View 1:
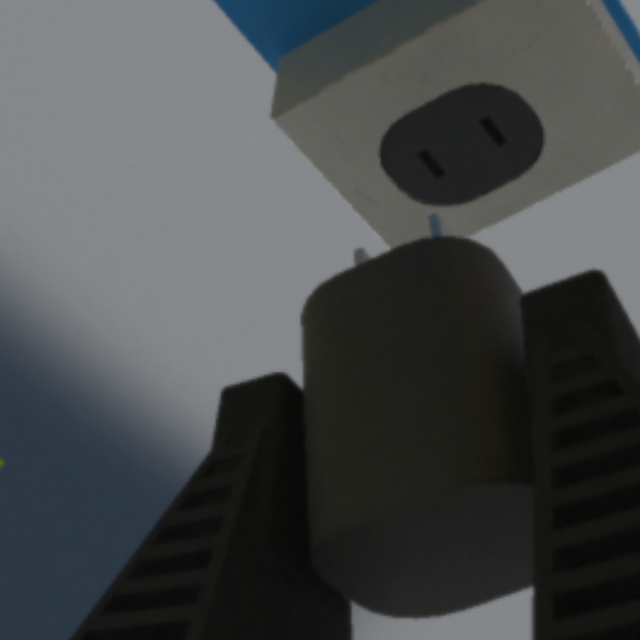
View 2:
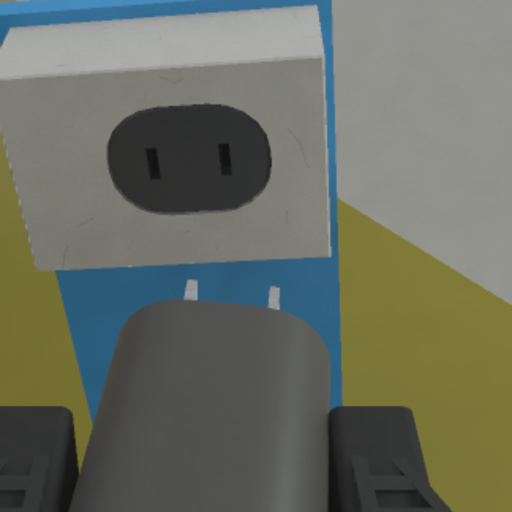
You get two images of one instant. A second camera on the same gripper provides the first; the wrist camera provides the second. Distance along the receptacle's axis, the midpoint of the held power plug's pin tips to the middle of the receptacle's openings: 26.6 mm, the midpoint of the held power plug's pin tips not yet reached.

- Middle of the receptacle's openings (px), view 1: x=462, y=148
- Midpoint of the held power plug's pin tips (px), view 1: x=404, y=243
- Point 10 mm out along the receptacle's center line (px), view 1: x=465, y=185
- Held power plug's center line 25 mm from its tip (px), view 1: x=423, y=366
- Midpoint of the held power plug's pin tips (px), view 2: x=233, y=297
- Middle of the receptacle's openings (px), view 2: x=189, y=161
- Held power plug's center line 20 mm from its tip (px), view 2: x=219, y=395
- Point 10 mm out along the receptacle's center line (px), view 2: x=186, y=195
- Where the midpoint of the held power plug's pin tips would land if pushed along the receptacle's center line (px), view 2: x=235, y=195
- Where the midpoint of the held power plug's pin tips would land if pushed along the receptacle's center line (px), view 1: x=401, y=137

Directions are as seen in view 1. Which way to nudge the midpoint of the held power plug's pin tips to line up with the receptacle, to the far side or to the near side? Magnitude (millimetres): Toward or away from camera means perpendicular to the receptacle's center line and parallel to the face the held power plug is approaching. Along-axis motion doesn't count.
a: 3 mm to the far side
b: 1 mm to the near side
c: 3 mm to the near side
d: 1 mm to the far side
a

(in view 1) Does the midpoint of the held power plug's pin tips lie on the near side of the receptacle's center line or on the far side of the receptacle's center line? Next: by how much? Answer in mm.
3 mm to the near side

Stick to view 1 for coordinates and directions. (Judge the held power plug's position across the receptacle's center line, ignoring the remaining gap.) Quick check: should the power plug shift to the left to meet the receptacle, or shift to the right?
It should shift to the right.

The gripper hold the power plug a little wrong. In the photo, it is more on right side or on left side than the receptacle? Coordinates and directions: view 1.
Left side

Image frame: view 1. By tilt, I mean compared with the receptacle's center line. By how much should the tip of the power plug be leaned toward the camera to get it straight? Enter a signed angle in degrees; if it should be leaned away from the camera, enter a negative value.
2°

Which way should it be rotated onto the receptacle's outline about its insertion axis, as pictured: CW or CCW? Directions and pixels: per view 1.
CCW

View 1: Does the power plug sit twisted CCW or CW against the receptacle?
It sits twisted 6° CW.

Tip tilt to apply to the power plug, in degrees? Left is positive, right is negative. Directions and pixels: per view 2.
+5°

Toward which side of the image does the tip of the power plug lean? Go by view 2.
Right

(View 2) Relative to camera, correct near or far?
Near
